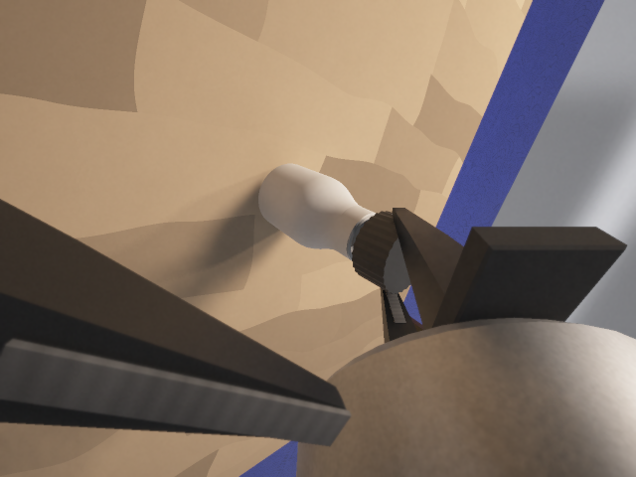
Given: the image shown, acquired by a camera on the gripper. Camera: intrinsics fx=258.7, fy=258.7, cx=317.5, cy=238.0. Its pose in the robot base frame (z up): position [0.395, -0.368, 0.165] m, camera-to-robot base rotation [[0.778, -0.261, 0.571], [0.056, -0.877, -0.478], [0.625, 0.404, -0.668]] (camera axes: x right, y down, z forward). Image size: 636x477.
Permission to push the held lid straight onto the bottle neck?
Not yet. Swing the held lid's tail end 4 degrees toward the bottom of the picture and 3 degrees to the far side, pivoting on its leading end. Shift the held lid 3.4 mm to the far side. Then guide it straight on.
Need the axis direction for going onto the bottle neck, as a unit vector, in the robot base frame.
[0.00, 0.00, -1.00]
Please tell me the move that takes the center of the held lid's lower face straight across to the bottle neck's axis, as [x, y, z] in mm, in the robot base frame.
[3.1, -1.6, 0.0]
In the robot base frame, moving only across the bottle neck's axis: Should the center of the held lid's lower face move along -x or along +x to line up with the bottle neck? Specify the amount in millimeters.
+x, 3.1 mm
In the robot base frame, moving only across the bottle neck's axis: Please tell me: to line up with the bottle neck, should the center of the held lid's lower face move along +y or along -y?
-y
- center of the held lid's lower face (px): (376, 244)
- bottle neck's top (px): (366, 238)
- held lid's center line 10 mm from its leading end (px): (393, 252)
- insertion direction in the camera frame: [-0.63, -0.40, 0.67]
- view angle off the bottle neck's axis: 57 degrees
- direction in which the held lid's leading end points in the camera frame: [-0.62, -0.32, 0.71]
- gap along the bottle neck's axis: 8.9 mm
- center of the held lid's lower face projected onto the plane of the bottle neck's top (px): (362, 237)
